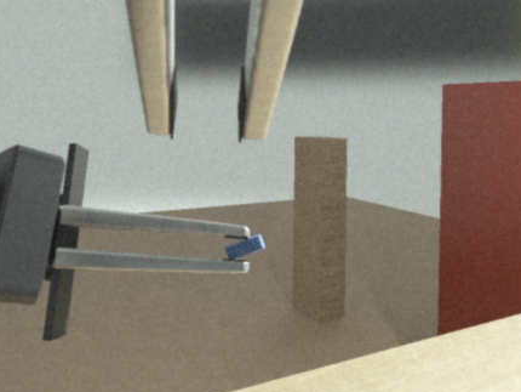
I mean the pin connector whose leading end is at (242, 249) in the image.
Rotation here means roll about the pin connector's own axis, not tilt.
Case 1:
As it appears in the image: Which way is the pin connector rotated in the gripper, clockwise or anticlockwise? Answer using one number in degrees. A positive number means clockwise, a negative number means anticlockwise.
-22.1

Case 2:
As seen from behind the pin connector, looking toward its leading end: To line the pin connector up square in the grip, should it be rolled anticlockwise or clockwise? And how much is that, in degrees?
anticlockwise, 22.1 degrees
